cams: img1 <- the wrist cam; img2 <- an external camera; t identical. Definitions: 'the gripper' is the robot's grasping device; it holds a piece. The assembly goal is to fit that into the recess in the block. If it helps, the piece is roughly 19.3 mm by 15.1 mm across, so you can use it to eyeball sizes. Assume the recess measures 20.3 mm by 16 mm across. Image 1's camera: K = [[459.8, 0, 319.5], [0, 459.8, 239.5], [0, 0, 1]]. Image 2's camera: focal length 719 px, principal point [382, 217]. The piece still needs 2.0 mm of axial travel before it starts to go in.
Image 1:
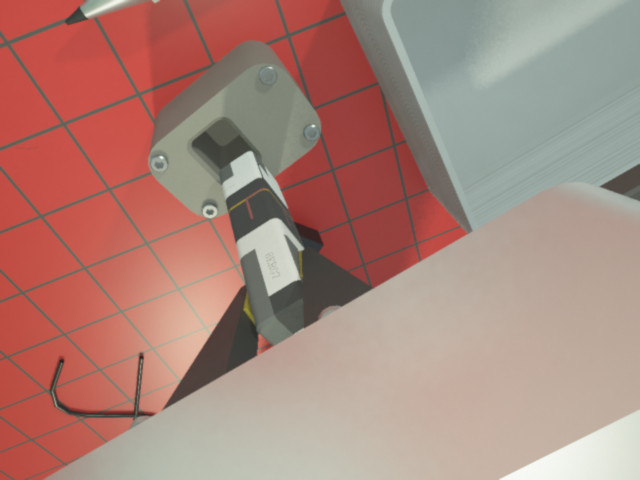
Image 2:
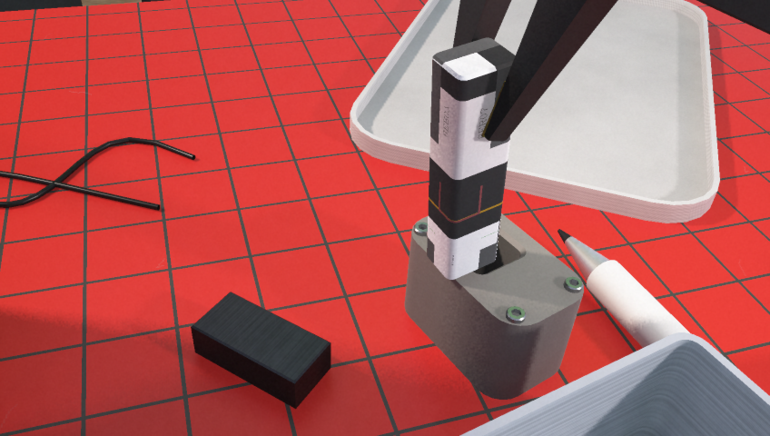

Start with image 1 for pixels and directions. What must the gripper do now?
Tilt the piece's back end 3.2° to the left and 4.3° nearer to the camera, pivoting on its tip. Roll it 5.2° anticlockwise, as seen from its back end. Shift the piece 0.6 cm to the left and 1.0 cm nearer to the camera. Then slide it straight in.
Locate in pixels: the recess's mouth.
[225, 153]
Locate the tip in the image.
[248, 178]
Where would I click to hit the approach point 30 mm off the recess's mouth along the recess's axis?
[231, 193]
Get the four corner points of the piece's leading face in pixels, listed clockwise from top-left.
[219, 171], [250, 150], [276, 185], [247, 204]
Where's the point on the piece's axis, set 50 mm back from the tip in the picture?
[278, 268]
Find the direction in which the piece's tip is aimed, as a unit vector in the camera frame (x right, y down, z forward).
[-0.28, -0.60, 0.75]
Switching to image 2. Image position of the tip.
[461, 257]
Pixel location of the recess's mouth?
[487, 249]
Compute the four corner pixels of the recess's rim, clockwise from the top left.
[449, 245], [494, 226], [525, 252], [479, 273]
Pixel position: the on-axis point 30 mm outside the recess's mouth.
[500, 177]
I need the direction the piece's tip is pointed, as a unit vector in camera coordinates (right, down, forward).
[0.02, 0.74, 0.67]
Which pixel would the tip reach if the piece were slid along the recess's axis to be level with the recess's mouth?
[460, 262]
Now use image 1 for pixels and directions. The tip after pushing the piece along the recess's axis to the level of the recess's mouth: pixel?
[248, 176]
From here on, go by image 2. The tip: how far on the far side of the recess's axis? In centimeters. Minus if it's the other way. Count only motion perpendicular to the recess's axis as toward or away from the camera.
-0.9
